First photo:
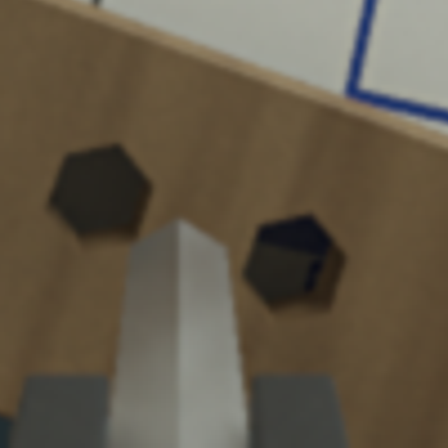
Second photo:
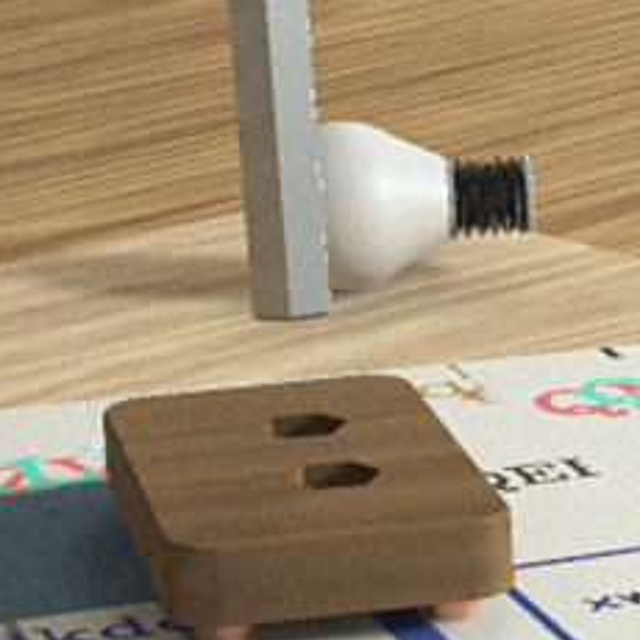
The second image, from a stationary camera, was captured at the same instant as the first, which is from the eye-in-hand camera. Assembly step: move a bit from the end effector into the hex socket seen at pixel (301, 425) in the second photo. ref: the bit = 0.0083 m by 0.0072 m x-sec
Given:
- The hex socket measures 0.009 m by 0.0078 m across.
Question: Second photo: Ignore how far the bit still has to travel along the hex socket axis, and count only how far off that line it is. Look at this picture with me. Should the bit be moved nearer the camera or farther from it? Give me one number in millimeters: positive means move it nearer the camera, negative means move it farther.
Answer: -6.0 mm
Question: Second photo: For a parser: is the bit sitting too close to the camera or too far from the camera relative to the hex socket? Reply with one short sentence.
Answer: It is too close to the camera.
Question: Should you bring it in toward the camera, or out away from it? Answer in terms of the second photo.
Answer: Out away from it
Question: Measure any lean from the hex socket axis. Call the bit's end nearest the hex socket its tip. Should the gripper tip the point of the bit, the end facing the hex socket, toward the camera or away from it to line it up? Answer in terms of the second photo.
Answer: Away from it
